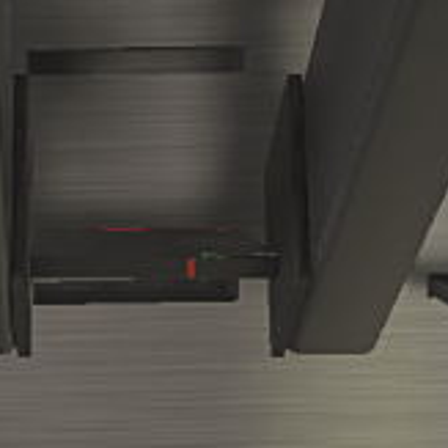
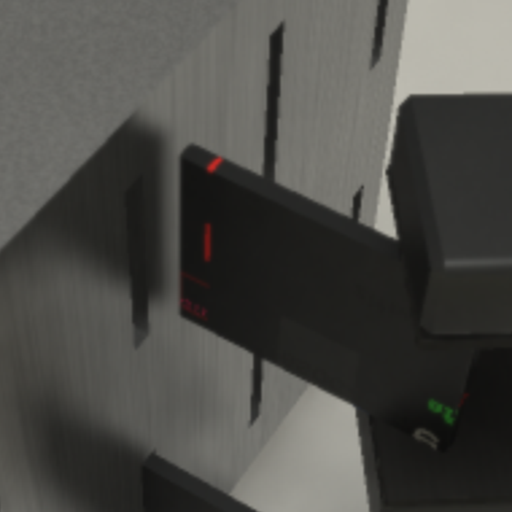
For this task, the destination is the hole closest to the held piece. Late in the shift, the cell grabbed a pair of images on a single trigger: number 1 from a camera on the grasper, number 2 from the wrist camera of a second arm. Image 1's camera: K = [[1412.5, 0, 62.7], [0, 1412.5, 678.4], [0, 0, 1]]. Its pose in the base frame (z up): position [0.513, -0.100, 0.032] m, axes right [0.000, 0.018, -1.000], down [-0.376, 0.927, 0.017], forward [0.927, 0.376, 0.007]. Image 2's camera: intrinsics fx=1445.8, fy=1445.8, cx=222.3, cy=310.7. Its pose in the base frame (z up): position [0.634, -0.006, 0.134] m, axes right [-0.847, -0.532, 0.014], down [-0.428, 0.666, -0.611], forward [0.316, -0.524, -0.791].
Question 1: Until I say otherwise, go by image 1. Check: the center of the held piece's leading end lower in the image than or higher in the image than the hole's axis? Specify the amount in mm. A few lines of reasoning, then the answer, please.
Leading end at [138, 237], hole at [135, 291]
Gap along the axis ≈ 1.1 mm
Pushed straight in, it lands at [137, 236]
Its miss has a component of 55.4 px up in the image
Scale that way ≈ 8.72 px/mm
Offset = 55.4 / 8.72 = 6.4 mm
Final answer: higher, 6.4 mm
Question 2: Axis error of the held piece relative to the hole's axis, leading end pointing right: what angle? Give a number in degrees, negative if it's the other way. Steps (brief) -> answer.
Leading end at [138, 237]
30 mm back along its center line: [153, 265]
If it were straight, that would be at [153, 265]
The difference has a component of 0.0 px left
At about 10.24 px/mm, that's 0.0 / 10.24 = 0.0 mm
Its tail end leans asin(0.0 / 30) = 0° that way
Final answer: 0
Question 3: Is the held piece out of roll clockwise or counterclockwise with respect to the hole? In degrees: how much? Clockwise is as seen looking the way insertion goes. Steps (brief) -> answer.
Across its leading end, its midline runs from [35, 237] to [240, 237]
Matched to the hole, that would run from [35, 239] to [240, 235]
So it's rolled about 1° clockwise
Final answer: clockwise, 1°
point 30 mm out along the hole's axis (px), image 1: [149, 329]
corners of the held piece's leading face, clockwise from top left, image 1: [35, 227], [240, 227], [239, 246], [35, 246]
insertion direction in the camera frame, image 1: [0.00, -0.38, 0.92]
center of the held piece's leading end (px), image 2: [183, 233]
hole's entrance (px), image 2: [138, 268]
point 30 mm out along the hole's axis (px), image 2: [408, 406]
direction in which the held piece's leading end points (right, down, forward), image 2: [-0.84, -0.43, 0.32]
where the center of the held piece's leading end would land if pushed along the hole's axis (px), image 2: [174, 229]
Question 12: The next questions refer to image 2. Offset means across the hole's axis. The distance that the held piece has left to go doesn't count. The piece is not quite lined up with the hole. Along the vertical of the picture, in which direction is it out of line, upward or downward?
Upward
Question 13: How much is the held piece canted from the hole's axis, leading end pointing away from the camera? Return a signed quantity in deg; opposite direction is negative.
0
